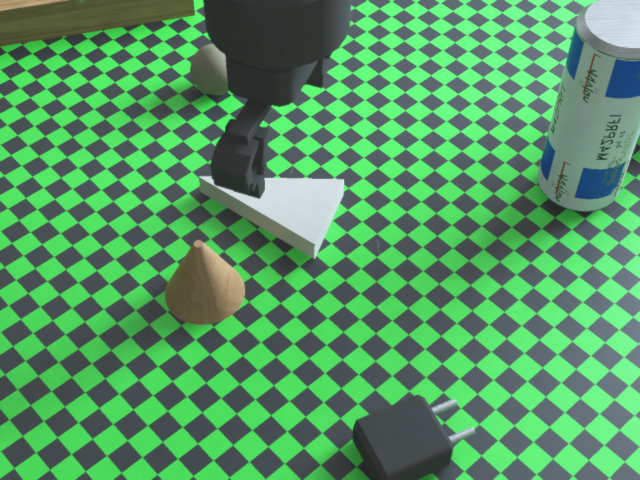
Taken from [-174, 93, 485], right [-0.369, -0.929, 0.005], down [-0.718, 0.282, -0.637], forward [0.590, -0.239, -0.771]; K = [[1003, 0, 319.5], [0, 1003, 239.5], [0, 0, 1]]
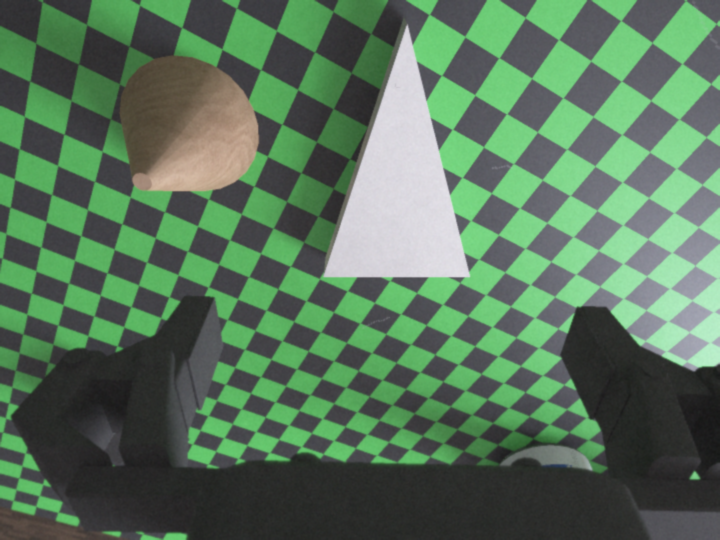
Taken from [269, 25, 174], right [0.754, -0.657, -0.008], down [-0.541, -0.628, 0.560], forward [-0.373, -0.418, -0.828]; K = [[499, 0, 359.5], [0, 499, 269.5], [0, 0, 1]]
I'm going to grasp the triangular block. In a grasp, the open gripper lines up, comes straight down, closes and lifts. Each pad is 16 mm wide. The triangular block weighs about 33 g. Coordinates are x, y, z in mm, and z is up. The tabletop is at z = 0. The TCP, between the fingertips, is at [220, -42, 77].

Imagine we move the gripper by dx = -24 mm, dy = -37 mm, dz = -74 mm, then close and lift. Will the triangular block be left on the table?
Yes
